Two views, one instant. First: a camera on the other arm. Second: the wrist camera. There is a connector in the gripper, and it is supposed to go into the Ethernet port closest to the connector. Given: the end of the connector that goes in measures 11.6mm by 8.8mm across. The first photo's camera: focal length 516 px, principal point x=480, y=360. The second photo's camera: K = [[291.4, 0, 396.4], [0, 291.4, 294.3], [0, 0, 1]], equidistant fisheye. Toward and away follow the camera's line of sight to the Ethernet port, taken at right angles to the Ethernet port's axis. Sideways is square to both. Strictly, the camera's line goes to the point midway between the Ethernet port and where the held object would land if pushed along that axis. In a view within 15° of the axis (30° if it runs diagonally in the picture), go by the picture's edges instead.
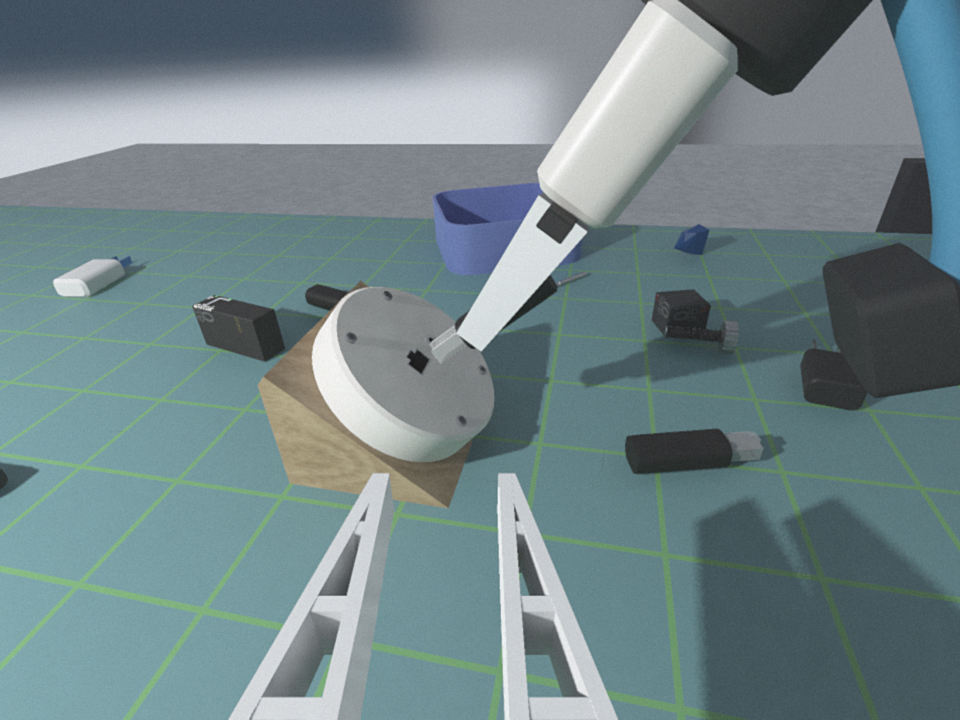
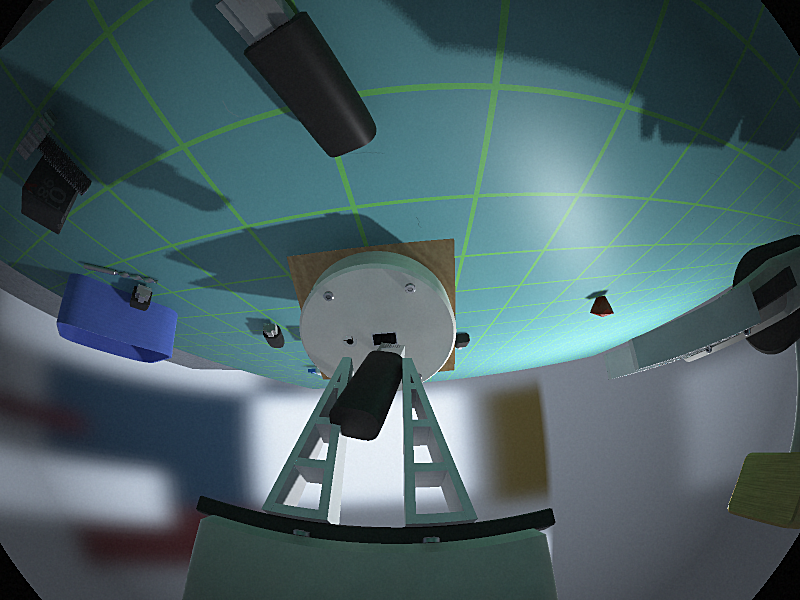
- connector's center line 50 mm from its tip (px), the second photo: x=360, y=411
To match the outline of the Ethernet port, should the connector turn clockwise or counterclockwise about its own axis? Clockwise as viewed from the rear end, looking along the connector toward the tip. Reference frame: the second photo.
counterclockwise
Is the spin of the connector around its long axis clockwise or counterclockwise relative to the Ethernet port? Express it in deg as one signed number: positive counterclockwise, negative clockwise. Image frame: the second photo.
-6
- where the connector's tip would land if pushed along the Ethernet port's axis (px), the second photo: x=393, y=333
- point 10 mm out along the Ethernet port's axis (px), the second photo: x=384, y=350
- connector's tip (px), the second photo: x=393, y=349
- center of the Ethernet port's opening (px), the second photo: x=384, y=339
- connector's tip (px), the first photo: x=438, y=353
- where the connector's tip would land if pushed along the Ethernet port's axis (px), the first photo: x=421, y=372
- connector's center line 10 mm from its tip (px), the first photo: x=456, y=340
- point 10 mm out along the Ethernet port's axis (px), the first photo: x=431, y=348
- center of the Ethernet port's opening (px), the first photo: x=419, y=361
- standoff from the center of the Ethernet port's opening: 0.014 m
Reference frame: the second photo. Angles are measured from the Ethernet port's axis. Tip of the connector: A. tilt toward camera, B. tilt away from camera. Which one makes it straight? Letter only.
A
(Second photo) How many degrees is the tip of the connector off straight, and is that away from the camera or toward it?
11°, away from the camera
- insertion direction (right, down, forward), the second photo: [-0.01, -0.46, 0.89]
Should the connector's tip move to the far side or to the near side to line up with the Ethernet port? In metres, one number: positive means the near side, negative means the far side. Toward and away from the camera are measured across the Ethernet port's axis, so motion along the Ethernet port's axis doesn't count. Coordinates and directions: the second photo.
-0.004
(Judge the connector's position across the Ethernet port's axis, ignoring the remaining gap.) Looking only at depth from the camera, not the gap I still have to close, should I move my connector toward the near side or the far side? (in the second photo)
Toward the far side.
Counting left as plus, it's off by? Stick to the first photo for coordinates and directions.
-4 mm
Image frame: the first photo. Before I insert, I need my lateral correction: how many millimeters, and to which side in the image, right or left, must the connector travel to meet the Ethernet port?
4 mm, left
